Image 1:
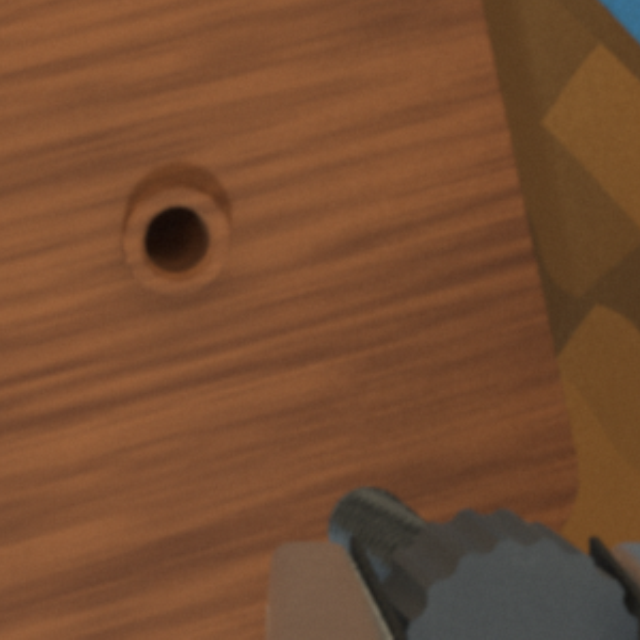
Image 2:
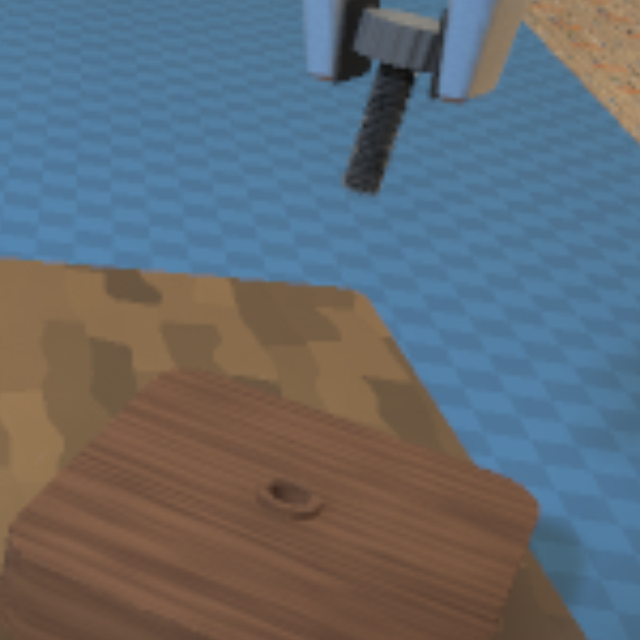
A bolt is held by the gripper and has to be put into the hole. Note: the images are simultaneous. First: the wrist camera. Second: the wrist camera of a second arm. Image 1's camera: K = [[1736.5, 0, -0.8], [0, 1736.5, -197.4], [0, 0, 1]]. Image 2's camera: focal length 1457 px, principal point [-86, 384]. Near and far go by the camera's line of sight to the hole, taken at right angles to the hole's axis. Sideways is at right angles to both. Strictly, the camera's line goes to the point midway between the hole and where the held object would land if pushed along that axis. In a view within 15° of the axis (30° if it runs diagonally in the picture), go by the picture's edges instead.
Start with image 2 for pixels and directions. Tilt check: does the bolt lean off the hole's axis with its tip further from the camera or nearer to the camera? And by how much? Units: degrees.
nearer, 6 degrees
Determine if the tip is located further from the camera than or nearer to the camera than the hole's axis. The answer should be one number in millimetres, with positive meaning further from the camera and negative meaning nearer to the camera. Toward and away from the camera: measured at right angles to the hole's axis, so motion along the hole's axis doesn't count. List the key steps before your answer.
Image 2: tip at [359, 188], hole at [291, 491]
Image 1: tip at [366, 528], hole at [178, 241]
Let g be the gap along the axis, d the offset away from image 2's camera, and s the offset to the right in image 2
s ≈ -3.1 mm
In image 2 it looks 61.8 mm out along the axis: 0.86 g + 0.51 d = 61.8
In image 1 it looks 30.3 mm out along the axis: 0.35 g - 0.89 d + 0.31 s = 30.3
Solving: g = 75.2 mm, d = -5.6 mm
Answer: -5.6
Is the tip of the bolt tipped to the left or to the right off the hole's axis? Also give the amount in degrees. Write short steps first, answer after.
Tip at [359, 188]
30 mm back along its center line: [408, 39]
If it were straight, that would be at [400, 41]
The difference has a component of 7.2 px to the right
At about 5.46 px/mm, that's 7.2 / 5.46 = 1.3 mm
Its rear end leans asin(1.3 / 30) = 2° that way, so its tip points to the left
Answer: left, 2 degrees
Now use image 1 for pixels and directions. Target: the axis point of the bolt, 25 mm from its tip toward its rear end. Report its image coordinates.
[477, 629]
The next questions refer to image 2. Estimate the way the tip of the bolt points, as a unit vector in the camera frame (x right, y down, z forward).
[-0.18, 0.89, 0.42]
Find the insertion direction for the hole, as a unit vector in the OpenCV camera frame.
[-0.10, 0.86, 0.50]
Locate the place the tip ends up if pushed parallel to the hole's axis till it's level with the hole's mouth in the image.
[273, 500]
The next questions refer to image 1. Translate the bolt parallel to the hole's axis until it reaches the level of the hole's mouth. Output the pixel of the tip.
[174, 289]
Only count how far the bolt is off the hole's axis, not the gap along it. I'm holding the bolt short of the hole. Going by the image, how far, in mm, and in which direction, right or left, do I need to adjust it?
0.6 mm, right
